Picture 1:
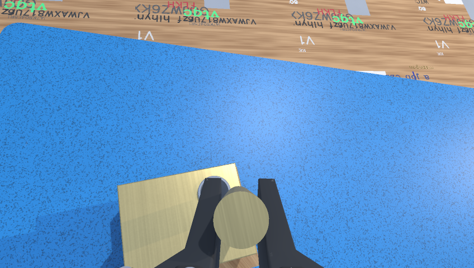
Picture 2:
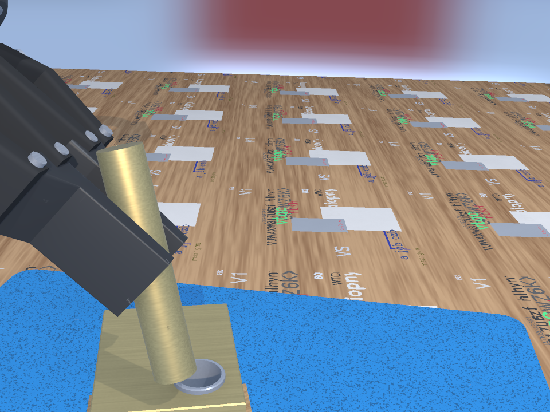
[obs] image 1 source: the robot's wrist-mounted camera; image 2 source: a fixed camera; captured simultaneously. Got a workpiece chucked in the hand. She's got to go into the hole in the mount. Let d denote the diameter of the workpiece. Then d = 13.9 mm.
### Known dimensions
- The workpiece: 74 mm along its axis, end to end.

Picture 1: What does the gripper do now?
Tilt the workpiece's rear end 7° right and 13° up in the image, pivoting on its bottom. Shift the workpiece 11.8 mm left and 5.4 mm up in the image. Then guide it straight in.
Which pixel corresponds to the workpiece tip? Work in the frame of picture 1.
(238, 199)
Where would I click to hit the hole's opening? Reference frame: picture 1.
(214, 191)
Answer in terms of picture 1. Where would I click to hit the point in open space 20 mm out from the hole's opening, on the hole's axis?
(217, 183)
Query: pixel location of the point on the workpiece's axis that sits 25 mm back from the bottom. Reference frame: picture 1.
(239, 203)
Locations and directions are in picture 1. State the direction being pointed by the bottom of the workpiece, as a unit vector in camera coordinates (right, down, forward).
[-0.01, 0.16, 0.99]
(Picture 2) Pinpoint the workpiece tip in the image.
(175, 373)
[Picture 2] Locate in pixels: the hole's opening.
(199, 373)
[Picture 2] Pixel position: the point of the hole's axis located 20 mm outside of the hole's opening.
(198, 322)
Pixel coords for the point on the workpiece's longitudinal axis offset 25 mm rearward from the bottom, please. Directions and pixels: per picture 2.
(157, 300)
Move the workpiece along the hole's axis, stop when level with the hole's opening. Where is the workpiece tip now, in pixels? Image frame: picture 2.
(176, 394)
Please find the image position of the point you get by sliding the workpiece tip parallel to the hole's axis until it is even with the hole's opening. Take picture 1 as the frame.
(236, 202)
